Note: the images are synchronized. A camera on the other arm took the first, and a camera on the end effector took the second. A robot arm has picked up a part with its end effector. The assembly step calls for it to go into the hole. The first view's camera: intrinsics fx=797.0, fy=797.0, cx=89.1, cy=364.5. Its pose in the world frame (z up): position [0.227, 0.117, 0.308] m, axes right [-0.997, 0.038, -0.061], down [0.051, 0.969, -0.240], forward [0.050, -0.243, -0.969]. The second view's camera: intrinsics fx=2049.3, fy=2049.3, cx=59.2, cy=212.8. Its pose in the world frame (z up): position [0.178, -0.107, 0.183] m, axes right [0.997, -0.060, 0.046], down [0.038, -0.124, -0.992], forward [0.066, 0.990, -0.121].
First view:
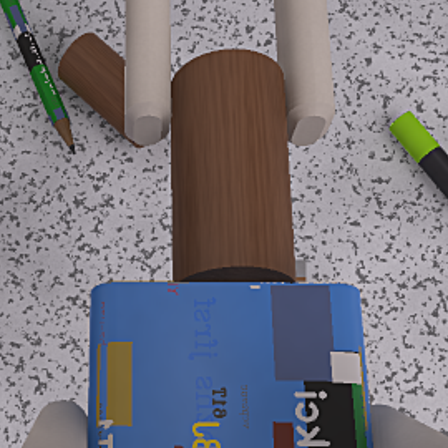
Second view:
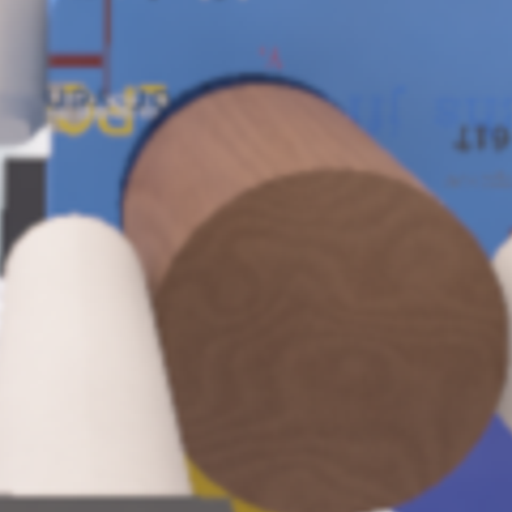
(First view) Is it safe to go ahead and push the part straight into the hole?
Yes. It's lined up and straight, so guide it straight in.
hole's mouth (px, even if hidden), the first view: (235, 325)
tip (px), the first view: (233, 291)
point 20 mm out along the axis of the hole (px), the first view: (231, 229)
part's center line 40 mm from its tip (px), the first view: (227, 111)
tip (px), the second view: (258, 219)
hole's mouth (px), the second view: (250, 204)
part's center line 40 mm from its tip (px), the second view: (317, 326)
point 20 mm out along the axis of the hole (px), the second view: (274, 247)
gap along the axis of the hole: 7.0 mm
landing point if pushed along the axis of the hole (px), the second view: (250, 205)
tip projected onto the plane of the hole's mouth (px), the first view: (235, 325)
